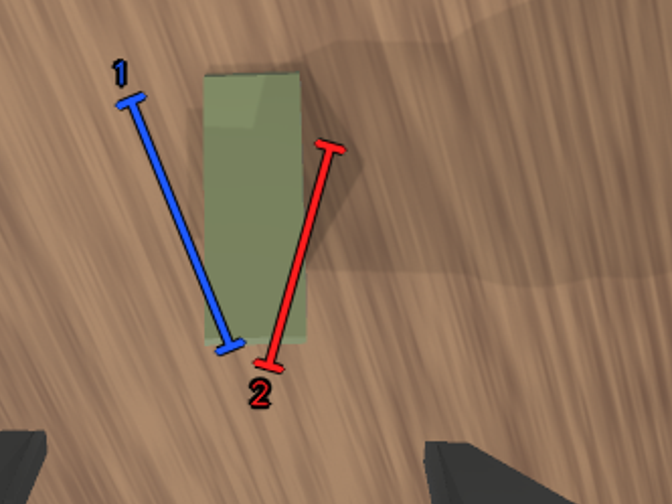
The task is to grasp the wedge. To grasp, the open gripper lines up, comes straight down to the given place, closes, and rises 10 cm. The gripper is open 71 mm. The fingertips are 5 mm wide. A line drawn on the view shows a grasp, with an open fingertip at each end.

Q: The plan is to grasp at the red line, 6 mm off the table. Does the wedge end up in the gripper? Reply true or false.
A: false
